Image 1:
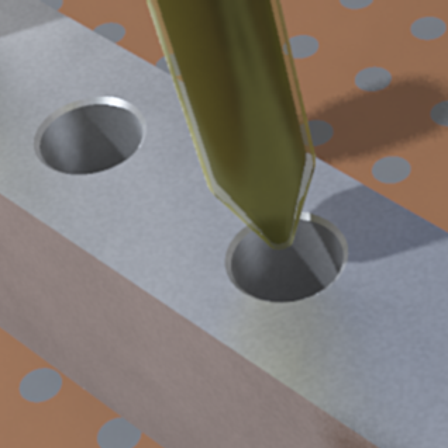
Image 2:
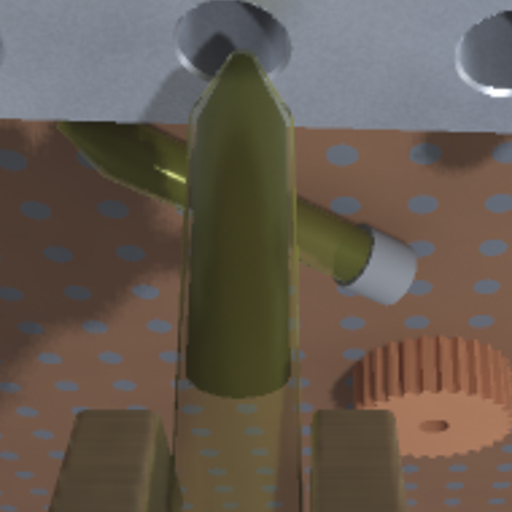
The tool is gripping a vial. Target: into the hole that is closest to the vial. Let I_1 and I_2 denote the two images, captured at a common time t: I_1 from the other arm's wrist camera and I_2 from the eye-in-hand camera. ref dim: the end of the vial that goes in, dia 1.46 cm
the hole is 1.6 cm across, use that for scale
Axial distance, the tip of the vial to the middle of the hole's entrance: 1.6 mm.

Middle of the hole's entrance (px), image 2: (232, 45)
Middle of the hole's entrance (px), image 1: (286, 256)
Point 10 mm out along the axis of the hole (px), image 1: (276, 202)
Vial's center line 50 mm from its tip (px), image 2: (238, 350)
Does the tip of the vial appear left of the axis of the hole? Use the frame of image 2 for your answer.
No
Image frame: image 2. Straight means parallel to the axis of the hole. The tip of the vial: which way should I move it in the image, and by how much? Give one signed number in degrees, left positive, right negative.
-2°
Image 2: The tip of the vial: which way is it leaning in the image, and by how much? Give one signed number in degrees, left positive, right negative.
2°
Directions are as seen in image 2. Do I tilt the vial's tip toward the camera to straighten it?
Yes.
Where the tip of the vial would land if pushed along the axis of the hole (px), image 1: (282, 248)
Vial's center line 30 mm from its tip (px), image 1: (230, 59)
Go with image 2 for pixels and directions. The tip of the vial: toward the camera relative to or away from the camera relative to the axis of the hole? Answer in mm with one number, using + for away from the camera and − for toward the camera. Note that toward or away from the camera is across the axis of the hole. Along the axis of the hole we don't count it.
0.6
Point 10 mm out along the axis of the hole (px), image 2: (228, 97)
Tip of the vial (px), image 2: (242, 57)
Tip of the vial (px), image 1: (280, 240)
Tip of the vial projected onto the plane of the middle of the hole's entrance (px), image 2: (243, 50)
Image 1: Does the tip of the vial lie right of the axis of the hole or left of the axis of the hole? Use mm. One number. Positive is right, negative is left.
-0.4
